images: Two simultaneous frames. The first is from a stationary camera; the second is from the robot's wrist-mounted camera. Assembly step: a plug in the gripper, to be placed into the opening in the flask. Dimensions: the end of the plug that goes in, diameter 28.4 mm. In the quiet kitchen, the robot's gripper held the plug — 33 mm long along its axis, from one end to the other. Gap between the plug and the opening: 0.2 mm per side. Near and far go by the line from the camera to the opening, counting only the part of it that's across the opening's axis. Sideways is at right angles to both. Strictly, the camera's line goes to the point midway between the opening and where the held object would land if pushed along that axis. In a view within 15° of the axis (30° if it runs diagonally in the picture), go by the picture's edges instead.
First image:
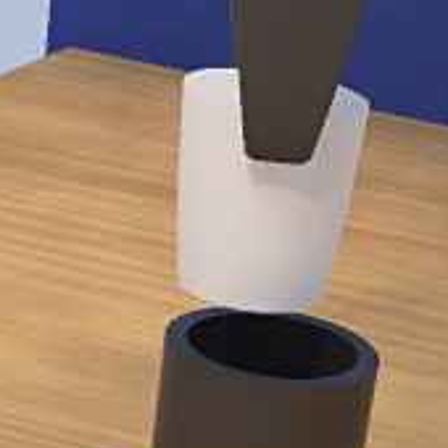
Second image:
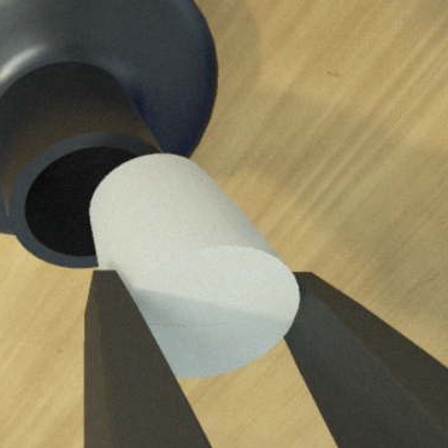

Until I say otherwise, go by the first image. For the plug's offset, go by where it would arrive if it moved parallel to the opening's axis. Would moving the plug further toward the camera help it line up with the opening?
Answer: Yes

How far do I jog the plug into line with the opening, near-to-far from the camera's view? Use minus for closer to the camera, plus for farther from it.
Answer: -9.5 mm

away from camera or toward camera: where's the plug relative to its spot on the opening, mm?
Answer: away from camera, 9.5 mm

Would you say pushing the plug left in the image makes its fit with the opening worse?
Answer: Yes

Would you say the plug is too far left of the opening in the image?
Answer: Yes

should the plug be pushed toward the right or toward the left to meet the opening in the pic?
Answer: toward the right
